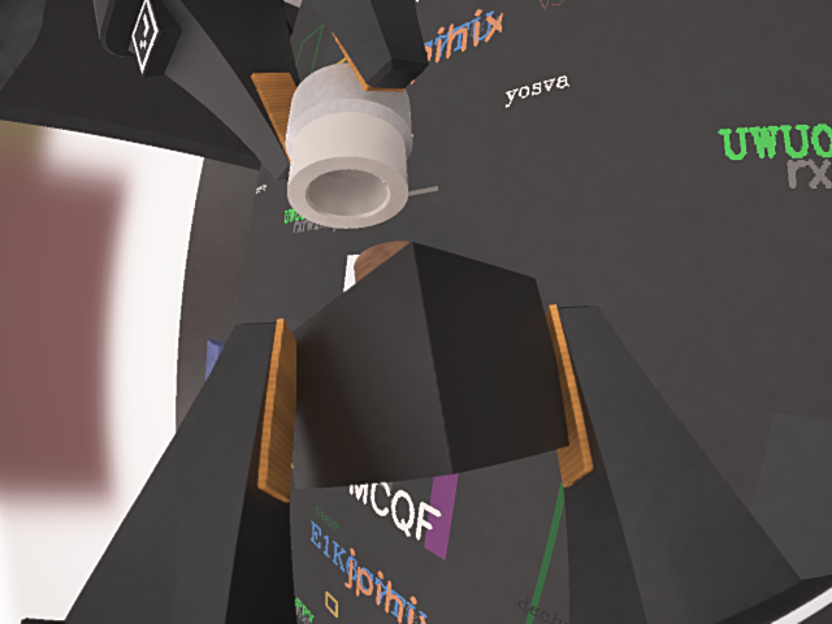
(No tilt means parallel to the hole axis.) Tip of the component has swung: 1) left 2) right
1

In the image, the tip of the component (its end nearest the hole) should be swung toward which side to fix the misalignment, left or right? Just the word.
right

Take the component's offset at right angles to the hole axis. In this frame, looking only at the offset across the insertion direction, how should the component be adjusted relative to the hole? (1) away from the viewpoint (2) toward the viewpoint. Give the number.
2

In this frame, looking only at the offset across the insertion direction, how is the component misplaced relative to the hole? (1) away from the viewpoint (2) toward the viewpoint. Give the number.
1

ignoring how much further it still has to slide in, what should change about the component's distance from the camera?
make it closer

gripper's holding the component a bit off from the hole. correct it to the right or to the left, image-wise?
to the left

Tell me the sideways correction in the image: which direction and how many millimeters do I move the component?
Left, 7 mm
